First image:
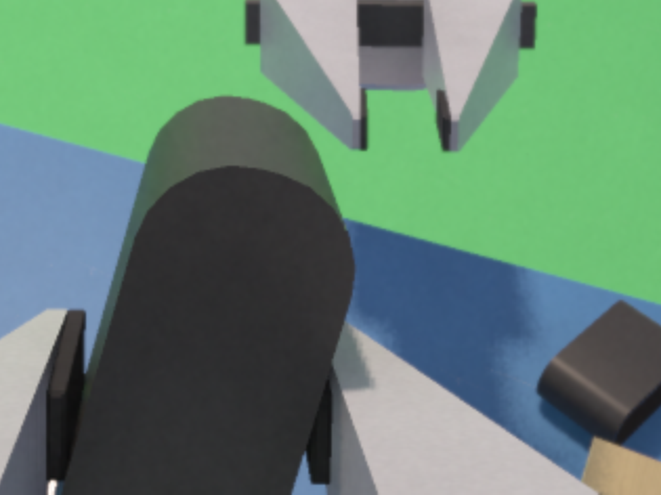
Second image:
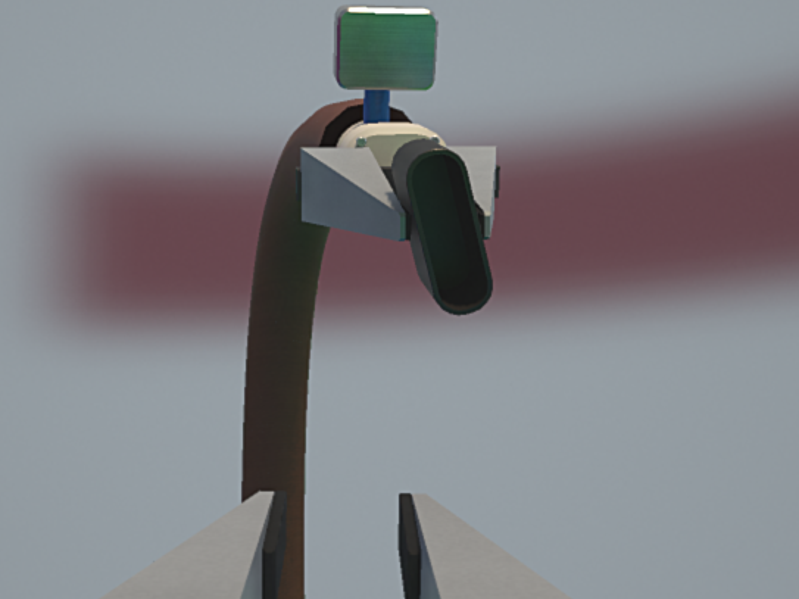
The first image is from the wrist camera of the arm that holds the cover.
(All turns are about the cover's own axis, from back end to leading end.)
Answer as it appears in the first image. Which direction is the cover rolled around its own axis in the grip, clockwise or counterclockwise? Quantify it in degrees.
clockwise, 15°
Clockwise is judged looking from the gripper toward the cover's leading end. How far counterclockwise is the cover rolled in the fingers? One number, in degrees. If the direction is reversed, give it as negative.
-15
